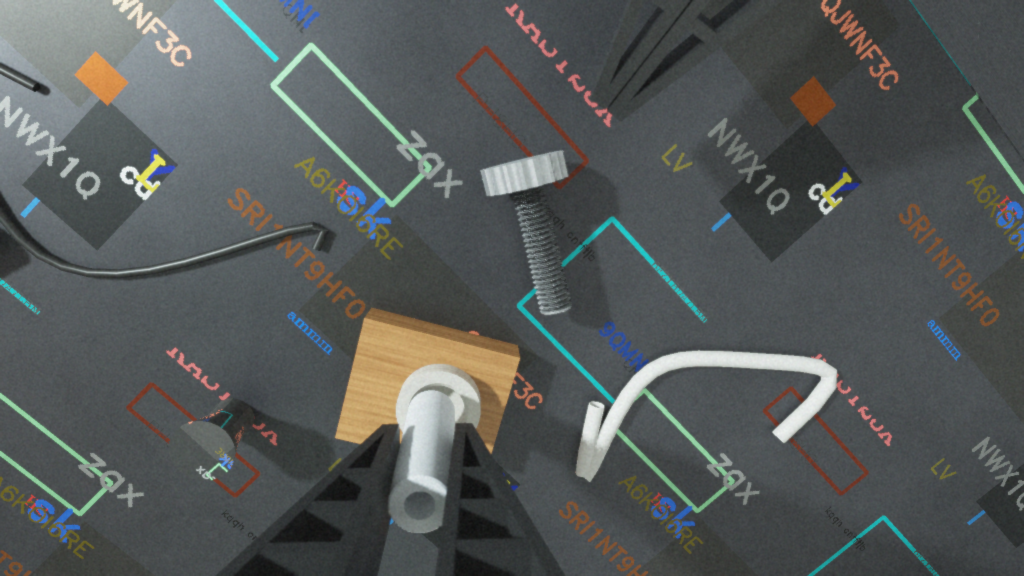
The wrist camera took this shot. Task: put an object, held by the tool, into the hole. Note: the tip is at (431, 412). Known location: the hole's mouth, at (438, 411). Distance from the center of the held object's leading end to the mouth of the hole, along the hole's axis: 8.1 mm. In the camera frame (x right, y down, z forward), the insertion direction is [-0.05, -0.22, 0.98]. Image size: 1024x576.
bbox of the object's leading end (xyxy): [408, 390, 454, 434]
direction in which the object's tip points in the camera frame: [-0.08, -0.21, 0.98]
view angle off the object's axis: 23.7 degrees
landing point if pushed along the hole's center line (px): (433, 403)
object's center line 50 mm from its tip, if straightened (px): (416, 492)

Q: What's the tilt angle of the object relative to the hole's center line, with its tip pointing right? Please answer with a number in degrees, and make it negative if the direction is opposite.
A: -1.4

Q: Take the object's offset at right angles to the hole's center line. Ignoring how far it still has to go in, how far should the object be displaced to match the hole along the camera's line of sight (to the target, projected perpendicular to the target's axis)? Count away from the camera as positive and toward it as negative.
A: +3 mm

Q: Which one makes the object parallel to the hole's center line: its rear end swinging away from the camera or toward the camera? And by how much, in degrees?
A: away, 0.8 degrees
